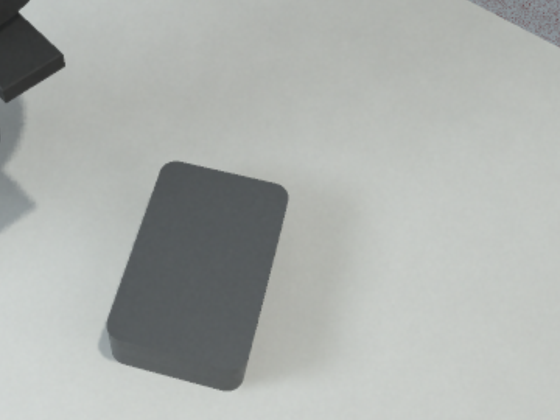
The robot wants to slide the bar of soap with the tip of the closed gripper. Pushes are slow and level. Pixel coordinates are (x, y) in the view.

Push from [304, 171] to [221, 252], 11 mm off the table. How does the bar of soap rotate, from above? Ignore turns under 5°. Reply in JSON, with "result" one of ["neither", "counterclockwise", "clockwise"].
{"result": "neither"}
